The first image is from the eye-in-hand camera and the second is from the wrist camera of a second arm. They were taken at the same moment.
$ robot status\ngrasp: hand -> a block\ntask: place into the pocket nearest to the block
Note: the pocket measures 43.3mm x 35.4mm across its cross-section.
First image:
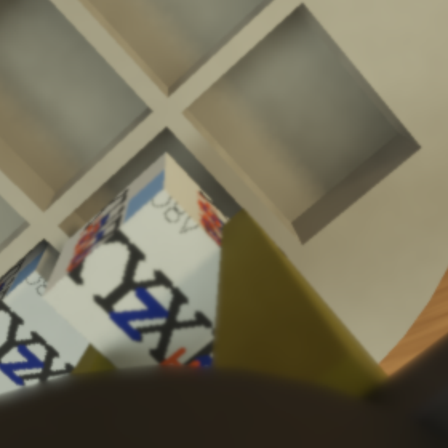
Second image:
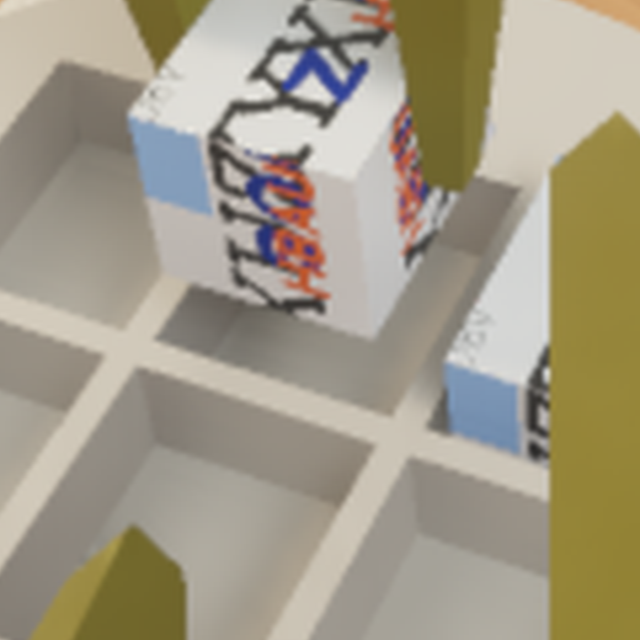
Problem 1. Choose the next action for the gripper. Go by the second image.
It's lined up and straight, so slide it straight in.
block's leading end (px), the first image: (174, 258)
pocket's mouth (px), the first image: (173, 241)
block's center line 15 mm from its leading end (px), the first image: (174, 285)
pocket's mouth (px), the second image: (340, 262)
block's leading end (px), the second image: (331, 204)
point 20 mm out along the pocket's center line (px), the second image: (326, 161)
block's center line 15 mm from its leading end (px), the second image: (320, 125)
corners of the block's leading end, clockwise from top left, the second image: (293, 82), (492, 137), (373, 340), (163, 274)
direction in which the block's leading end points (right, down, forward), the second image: [0.08, 0.68, 0.73]
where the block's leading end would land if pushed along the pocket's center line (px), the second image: (339, 262)
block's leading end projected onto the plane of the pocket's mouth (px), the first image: (174, 241)
